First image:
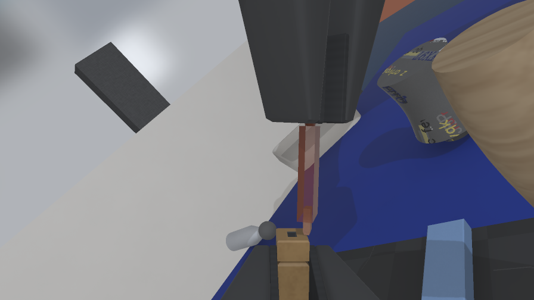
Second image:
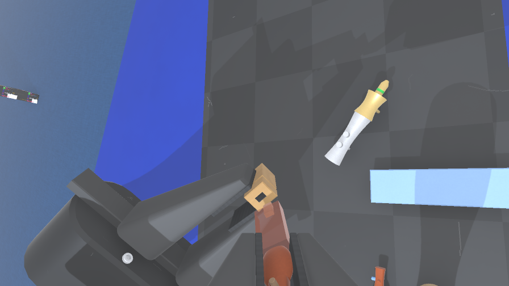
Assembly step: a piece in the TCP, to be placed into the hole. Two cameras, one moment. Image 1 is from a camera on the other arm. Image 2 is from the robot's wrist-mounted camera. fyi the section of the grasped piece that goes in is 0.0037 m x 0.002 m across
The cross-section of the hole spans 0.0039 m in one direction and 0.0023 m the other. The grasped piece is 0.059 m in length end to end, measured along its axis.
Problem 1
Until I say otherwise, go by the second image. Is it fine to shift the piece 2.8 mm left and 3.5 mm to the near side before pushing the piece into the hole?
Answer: No. Tilt the piece's back end 2 deg left, pivoting on its tip. Turn it 16 deg counterclockwise, as seen from its back end. Then make that move, and slide it straight in.

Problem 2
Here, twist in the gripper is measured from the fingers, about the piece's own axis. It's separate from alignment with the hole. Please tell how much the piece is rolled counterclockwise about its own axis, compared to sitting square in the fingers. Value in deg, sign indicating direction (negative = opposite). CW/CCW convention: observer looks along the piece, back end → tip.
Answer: 28

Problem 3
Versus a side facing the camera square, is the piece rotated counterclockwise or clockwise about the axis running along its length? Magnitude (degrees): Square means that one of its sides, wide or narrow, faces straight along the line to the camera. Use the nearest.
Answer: Hard to tell from this view: probably between 6 deg clockwise and 24 deg counterclockwise. I'd look again from closer, or from another side.
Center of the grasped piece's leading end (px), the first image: x=307, y=233
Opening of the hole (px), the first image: x=291, y=234
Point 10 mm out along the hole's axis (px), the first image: x=292, y=201
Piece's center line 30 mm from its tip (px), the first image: x=310, y=131
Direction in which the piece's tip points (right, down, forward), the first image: [-0.02, 1.00, 0.07]
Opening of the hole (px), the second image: x=260, y=197
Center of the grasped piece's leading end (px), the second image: x=267, y=204
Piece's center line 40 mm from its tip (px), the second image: x=277, y=268
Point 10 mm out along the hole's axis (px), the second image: x=260, y=208
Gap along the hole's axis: 0.2 mm
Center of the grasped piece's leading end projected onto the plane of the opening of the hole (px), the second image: x=267, y=204
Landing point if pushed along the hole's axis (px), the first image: x=307, y=234
